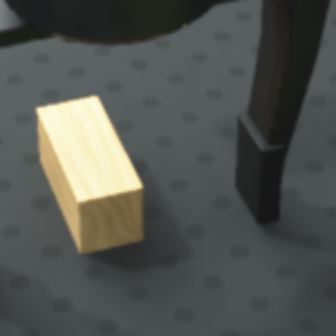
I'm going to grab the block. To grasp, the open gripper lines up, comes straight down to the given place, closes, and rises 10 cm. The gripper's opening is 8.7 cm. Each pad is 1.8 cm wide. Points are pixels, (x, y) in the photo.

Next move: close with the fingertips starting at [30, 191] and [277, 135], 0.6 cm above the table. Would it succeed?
Yes.
